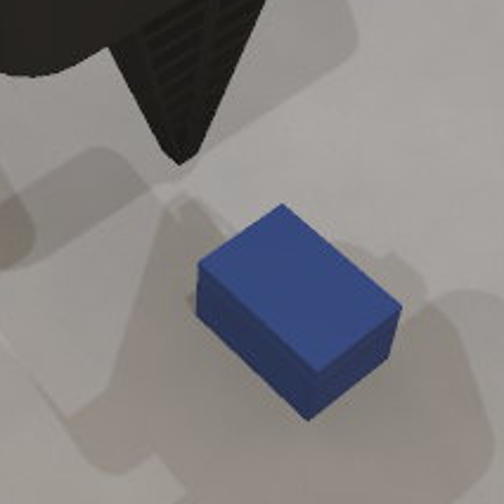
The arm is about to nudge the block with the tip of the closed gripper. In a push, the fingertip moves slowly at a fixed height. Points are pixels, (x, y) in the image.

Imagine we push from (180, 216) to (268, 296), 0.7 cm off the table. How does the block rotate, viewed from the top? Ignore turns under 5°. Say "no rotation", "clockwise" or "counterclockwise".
no rotation
